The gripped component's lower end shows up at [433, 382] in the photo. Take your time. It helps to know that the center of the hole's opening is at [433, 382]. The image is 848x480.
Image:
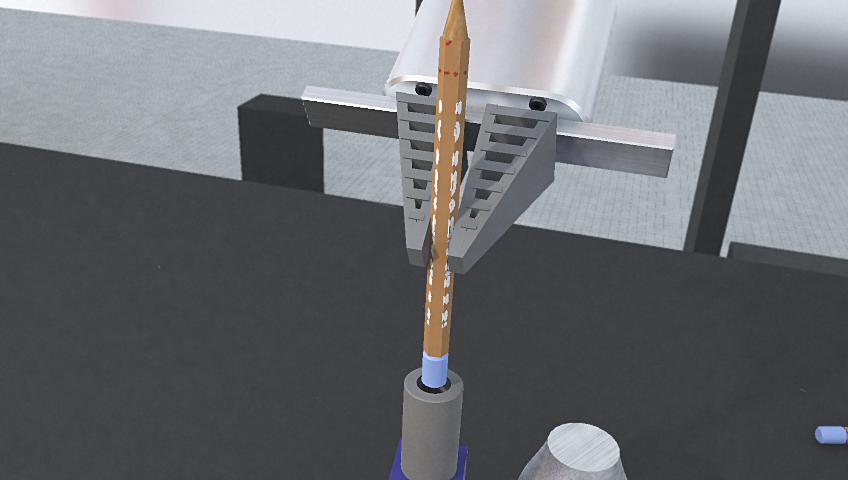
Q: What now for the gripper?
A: It's lined up and straight, so push it straight in.
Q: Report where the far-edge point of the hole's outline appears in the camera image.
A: [434, 372]
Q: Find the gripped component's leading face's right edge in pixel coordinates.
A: [442, 383]
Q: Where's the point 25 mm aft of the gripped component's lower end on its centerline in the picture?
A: [438, 311]
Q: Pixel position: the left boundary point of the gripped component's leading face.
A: [424, 382]
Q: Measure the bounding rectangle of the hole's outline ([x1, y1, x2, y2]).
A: [416, 372, 451, 393]
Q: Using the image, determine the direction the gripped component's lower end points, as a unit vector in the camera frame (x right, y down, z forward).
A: [-0.04, 0.89, 0.45]
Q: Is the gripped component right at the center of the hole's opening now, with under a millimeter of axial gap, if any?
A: yes
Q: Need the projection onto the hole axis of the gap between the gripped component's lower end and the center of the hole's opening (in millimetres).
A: 0.2 mm
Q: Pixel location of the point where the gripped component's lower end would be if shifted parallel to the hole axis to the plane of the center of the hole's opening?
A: [433, 383]
